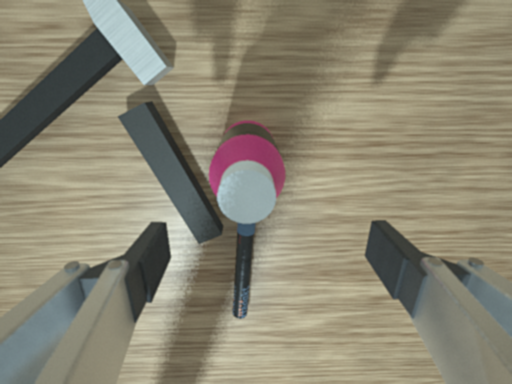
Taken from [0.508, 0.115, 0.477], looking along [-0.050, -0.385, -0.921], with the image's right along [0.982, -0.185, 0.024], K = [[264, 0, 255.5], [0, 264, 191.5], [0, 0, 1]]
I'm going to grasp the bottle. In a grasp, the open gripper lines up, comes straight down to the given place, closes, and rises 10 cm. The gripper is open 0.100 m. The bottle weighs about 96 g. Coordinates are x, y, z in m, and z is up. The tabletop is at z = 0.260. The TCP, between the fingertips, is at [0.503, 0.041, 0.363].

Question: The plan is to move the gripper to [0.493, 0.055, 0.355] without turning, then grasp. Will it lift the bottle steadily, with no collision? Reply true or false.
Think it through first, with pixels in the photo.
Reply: Open fingertips: [144, 211] and [339, 210]
Their height above the table: 0.095 m
Way in: clear.
The fingers overlap it by 0.006 m from their tips.
Width at the pads: 0.027 m
Once gripped, the pads press on it head-on.
Weight: about 96 g
Center of mass: [247, 163], 0.007 m horizontally from the middle of where it's gripped
The pads can hold that.
Answer: true

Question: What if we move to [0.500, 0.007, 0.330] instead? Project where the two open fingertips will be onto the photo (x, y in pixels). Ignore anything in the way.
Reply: [193, 256] and [342, 254]

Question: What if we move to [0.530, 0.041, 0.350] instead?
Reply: [222, 218] and [405, 217]

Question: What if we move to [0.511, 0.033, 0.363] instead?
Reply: [189, 250] and [383, 248]
